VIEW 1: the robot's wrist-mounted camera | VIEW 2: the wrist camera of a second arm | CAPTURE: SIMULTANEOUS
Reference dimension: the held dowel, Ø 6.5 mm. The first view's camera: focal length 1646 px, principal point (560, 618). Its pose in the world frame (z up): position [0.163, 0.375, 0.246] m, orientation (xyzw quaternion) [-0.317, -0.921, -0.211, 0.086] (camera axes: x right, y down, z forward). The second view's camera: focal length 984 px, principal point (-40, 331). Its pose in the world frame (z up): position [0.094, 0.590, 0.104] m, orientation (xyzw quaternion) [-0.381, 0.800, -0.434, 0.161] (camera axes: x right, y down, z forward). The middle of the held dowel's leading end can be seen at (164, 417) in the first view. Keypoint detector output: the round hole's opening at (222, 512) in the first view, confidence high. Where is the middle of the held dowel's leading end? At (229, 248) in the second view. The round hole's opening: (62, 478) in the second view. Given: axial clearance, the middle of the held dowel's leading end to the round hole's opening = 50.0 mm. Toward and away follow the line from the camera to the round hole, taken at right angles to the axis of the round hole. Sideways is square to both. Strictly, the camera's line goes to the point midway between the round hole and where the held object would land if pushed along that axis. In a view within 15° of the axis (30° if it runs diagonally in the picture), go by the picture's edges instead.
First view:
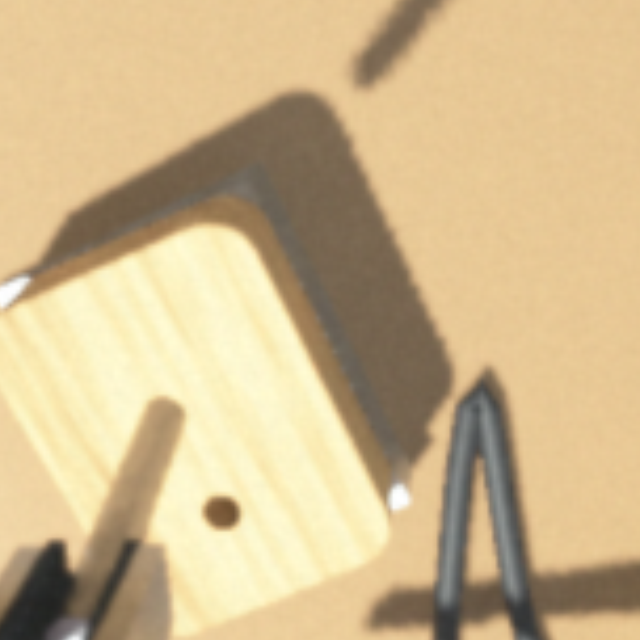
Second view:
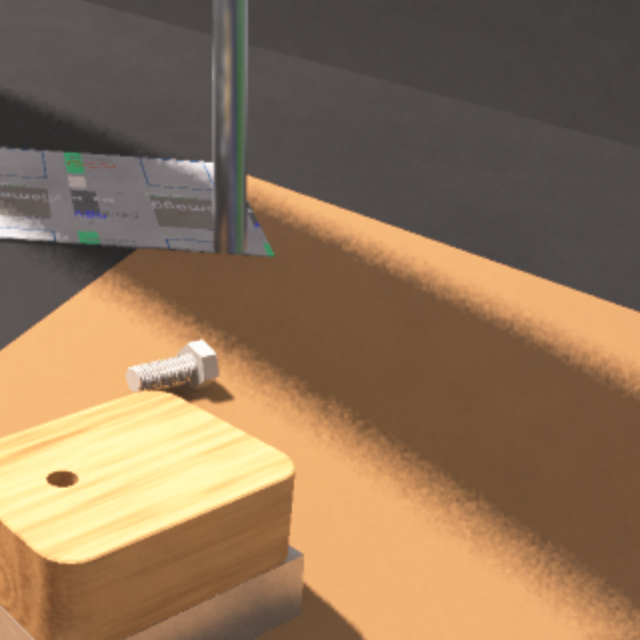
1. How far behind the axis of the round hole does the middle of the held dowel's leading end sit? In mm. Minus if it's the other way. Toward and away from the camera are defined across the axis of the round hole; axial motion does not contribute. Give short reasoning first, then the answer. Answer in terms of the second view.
The second view: tip at (229, 248), round hole at (62, 478)
The first view: tip at (164, 417), round hole at (222, 512)
Let g be the gap along the axis, d the offset away from the second view's camera, and s the offset to the right in the second view
s ≈ 34.0 mm
In the second view it looks 46.3 mm out along the axis: 0.86 g + 0.52 d - 0.05 s = 46.3
In the first view it looks -11.7 mm across the axis (right is positive): -1.0 d - 0.05 s = -11.7
Solving: g = 49.8 mm, d = 10.0 mm
Answer: 10.0
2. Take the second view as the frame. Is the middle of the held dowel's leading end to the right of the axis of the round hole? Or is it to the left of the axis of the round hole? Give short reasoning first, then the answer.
Tip at (229, 248), round hole at (62, 478)
Gap along the axis ≈ 50.0 mm
Pushed straight in, it lands at (218, 462)
Its miss has a component of 155.5 px to the right
Scale that way ≈ 4.58 px/mm
Offset = 155.5 / 4.58 = 34.0 mm
Answer: right
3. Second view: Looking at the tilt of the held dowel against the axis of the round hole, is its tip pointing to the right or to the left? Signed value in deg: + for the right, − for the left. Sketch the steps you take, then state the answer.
Tip at (229, 248)
30 mm back along its center line: (230, 100)
If it were straight, that would be at (238, 99)
The difference has a component of 8.1 px to the left
At about 5.37 px/mm, that's 8.1 / 5.37 = 1.5 mm
Its tail end leans asin(1.5 / 30) = 3° that way, so its tip points to the right
Answer: 3
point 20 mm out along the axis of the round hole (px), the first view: (207, 557)
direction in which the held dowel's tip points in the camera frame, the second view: [0.10, 0.92, 0.38]
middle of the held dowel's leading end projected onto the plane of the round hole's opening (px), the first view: (208, 321)
